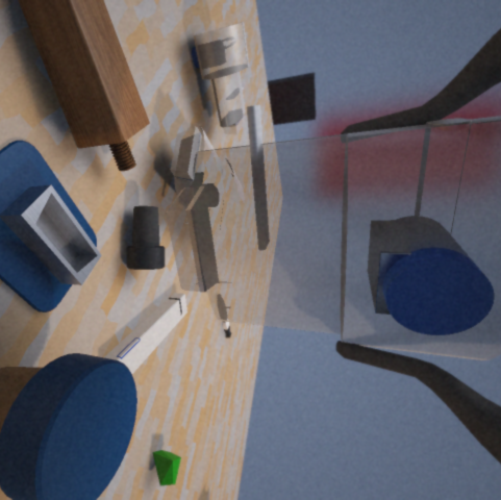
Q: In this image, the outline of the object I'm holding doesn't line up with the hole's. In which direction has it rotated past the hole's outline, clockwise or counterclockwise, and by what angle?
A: Clockwise, 21.8°.

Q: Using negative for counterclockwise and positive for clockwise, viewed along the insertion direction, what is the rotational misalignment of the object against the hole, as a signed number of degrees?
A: +21.8°

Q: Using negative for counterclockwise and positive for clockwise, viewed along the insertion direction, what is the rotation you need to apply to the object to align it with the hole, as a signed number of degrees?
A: -21.8°

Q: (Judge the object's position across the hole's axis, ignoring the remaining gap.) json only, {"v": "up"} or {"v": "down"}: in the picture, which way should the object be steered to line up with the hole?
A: {"v": "up"}

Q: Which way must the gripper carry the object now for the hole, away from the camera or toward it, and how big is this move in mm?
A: Away from the camera, 1.9 mm.
